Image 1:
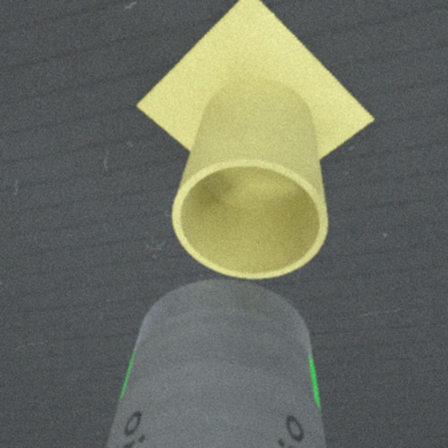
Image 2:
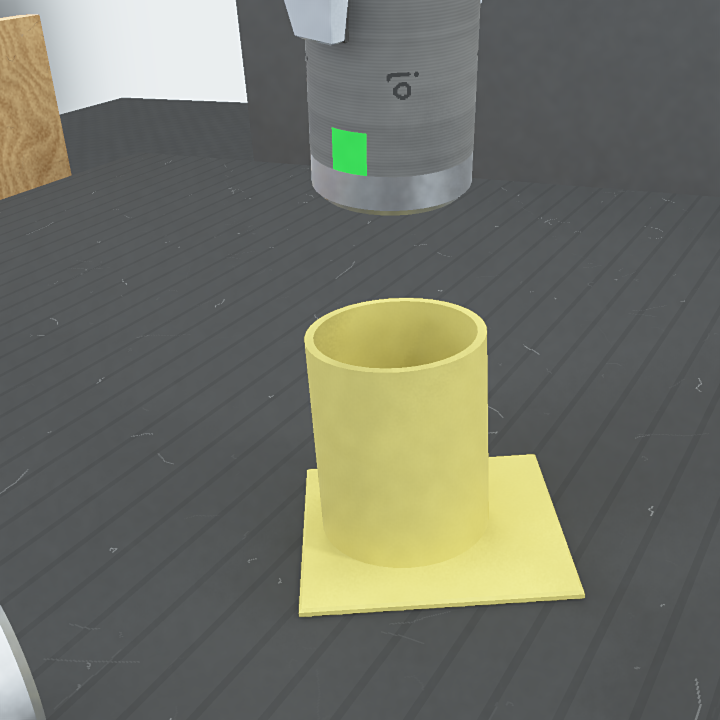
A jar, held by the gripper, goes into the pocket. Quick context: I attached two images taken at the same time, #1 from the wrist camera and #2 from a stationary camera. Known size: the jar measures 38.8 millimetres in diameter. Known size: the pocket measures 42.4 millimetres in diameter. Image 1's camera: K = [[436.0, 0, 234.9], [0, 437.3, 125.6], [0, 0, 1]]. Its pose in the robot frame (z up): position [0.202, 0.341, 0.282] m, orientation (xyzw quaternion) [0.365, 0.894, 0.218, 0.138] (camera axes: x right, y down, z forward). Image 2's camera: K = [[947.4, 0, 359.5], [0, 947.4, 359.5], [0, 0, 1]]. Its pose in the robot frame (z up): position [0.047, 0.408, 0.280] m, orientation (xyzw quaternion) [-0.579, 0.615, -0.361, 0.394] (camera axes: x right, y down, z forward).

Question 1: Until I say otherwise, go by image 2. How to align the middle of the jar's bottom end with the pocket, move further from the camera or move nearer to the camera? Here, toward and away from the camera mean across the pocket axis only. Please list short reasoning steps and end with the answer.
Image 2: leading end at [391, 186], pocket at [395, 332]
Image 1: leading end at [224, 339], pocket at [248, 223]
Let g be the gap along the axis, d the offset away from image 2's camera, and s the offset to the right in image 2
s ≈ 1.1 mm
In image 2 it looks 35.5 mm out along the axis: 0.92 g + 0.4 d = 35.5
In image 1 it looks -3.2 mm across the axis (right is positive): -0.68 d - 0.73 s = -3.2
Solving: g = 37.1 mm, d = 3.5 mm
=> Nearer

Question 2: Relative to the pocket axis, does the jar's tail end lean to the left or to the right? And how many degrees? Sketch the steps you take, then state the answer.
Leading end at [391, 186]
30 mm back along its center line: [391, 62]
If it were straight, that would be at [384, 58]
The difference has a component of 6.5 px to the right
At about 4.38 px/mm, that's 6.5 / 4.38 = 1.5 mm
Its tail end leans asin(1.5 / 30) = 3° that way, so its leading end points to the left
=> 3° right

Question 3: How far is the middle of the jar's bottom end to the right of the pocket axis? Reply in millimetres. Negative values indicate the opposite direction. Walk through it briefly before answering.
Leading end at [391, 186], pocket at [395, 332]
Gap along the axis ≈ 37.3 mm
Pushed straight in, it lands at [399, 326]
Its miss has a component of 4.3 px to the right
Scale that way ≈ 3.86 px/mm
Offset = 4.3 / 3.86 = 1.1 mm
=> +1.1

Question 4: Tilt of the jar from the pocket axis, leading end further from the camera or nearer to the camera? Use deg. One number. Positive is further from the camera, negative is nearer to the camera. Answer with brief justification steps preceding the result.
If it were straight, the jar would be seen about 75° from end-on
It's seen about 68° from end-on
Its tail end leans 75 - 68 = 7° nearer to the camera, so its leading end points further from the camera
=> +7
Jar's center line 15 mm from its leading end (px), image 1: [220, 402]
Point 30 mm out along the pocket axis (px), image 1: [241, 308]
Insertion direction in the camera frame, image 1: [0.09, -0.49, 0.87]
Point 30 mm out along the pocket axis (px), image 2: [388, 219]
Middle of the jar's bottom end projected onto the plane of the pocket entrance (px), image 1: [238, 227]
